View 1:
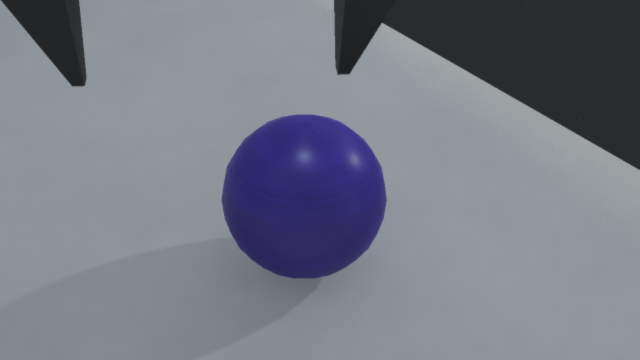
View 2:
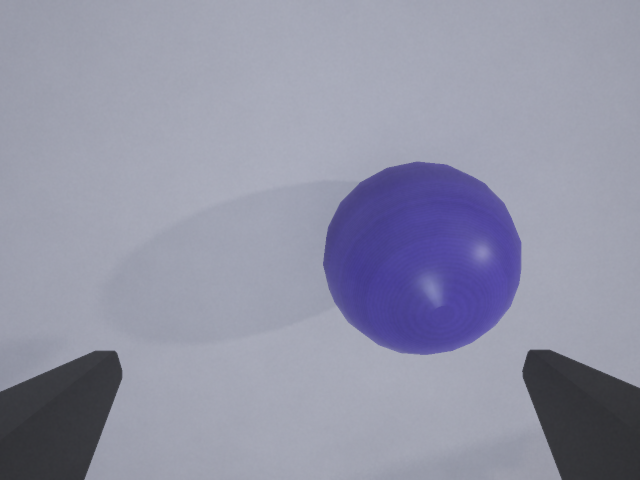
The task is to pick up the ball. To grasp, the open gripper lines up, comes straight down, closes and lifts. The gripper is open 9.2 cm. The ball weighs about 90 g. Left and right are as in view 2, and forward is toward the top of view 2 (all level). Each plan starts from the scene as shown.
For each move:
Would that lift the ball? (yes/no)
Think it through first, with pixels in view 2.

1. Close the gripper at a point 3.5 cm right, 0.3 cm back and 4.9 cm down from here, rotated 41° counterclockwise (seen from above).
Open fingertips: [323, 336] and [549, 179]
Their height above the table: 3.8 cm
Way in: clear.
The fingers overlap it by 2.7 cm from their tips.
Width at the pads: 6.4 cm
Once gripped, the pads press on it about 10° from head-on.
Weight: about 90 g
Center of mass: [417, 257], 0.1 cm horizontally from the middle of where it's gripped
The pads can hold that.
Answer: yes

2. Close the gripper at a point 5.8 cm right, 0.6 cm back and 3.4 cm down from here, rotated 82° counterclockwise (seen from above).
Open fingertips: [465, 403] and [571, 151]
Their height above the table: 5.3 cm
Way in: clear.
The fingers overlap it by 0.4 cm from their tips.
They meet a corner or a slope.
That's too steep for friction to hold.
Answer: no

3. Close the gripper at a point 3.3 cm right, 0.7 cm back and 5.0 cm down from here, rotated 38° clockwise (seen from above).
Open fingertips: [313, 198] and [505, 339]
Their height above the table: 3.7 cm
Way in: clear.
The fingers overlap it by 2.9 cm from their tips.
Width at the pads: 6.4 cm
Once gripped, the pads press on it about 10° from head-on.
Weight: about 90 g
Center of mass: [417, 257], 0.4 cm horizontally from the middle of where it's gripped
The pads can hold that.
Answer: yes
